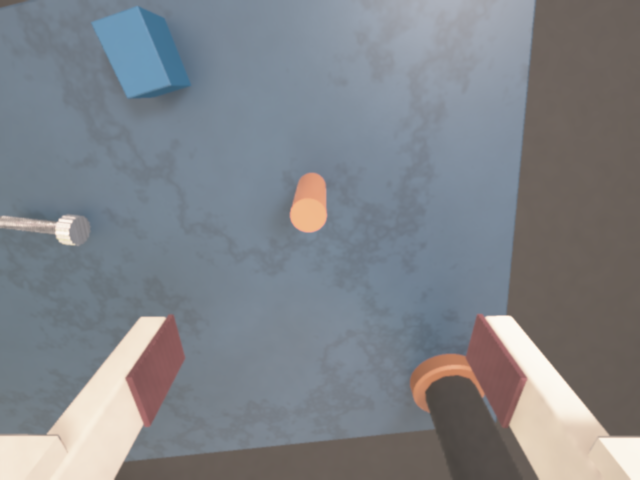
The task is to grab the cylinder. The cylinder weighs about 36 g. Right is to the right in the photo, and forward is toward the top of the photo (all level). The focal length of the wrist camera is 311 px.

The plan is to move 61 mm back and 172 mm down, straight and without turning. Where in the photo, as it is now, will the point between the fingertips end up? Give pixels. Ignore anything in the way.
(322, 253)

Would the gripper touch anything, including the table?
No.

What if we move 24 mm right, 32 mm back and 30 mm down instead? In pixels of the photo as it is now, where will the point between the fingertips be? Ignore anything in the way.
(374, 342)

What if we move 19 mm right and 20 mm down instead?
(370, 301)

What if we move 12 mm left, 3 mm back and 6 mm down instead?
(292, 332)

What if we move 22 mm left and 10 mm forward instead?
(257, 313)
